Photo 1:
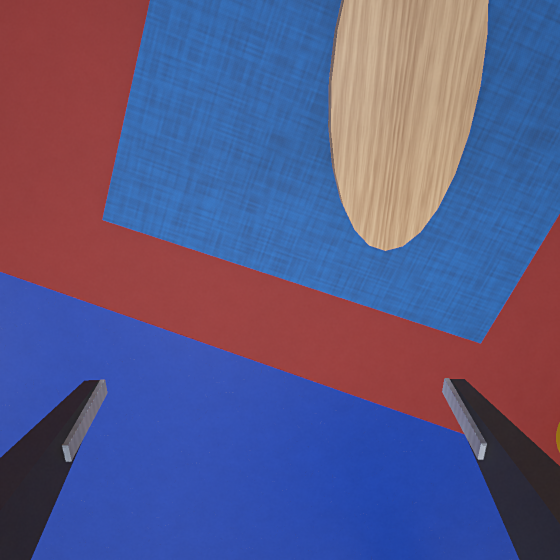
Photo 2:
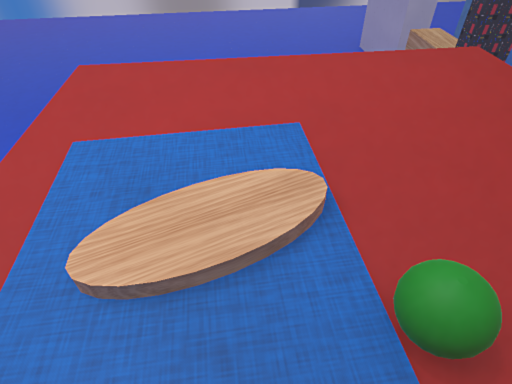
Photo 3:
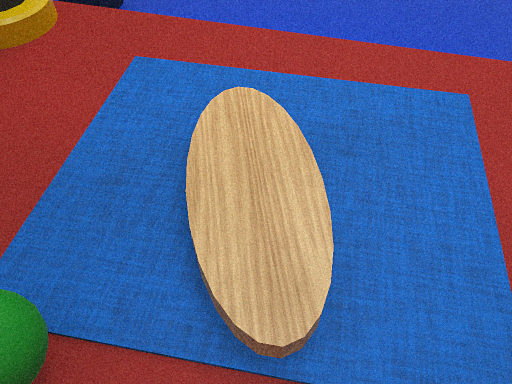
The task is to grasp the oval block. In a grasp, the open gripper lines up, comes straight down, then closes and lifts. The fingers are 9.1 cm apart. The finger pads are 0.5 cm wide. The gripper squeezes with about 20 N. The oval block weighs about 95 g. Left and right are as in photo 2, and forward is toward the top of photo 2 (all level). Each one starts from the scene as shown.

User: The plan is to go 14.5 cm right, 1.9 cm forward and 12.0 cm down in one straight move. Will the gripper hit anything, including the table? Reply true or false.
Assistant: false

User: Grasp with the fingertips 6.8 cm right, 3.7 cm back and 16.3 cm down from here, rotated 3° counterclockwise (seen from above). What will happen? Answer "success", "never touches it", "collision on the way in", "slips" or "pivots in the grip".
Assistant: success

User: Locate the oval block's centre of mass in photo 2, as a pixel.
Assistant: (211, 224)
